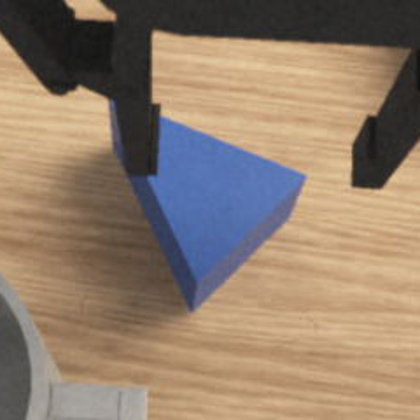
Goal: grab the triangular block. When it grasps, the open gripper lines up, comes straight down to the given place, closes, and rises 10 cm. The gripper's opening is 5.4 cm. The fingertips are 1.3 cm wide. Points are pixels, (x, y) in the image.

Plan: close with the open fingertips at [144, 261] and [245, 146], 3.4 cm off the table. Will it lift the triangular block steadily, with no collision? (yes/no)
yes
